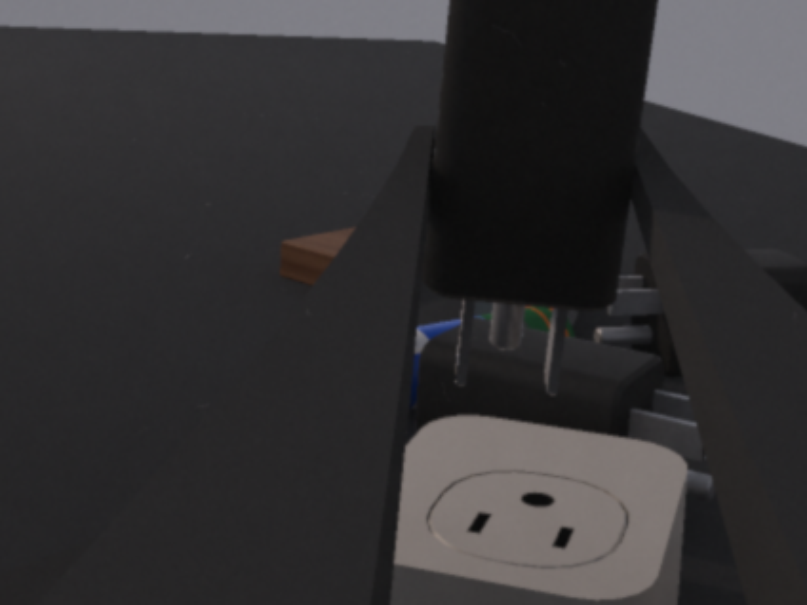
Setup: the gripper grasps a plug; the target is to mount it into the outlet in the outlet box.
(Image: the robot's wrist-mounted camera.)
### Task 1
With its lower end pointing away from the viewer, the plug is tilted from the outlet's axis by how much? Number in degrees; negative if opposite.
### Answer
9

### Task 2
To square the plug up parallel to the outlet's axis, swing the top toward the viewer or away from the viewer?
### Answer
away
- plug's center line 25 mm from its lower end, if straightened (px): (515, 192)
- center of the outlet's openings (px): (529, 515)
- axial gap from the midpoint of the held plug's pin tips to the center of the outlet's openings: 25.2 mm
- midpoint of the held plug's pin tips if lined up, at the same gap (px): (539, 352)
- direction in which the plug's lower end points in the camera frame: [-0.11, 0.97, 0.23]

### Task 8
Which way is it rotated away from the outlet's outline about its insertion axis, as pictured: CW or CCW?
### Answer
CCW

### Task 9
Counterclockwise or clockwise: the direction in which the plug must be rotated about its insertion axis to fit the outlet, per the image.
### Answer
clockwise

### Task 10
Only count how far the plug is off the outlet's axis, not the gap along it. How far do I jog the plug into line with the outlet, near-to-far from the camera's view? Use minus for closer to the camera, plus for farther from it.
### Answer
+5.9 mm

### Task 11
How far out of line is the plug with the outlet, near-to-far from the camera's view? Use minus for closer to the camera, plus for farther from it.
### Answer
-5.9 mm
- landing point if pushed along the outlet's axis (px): (494, 530)
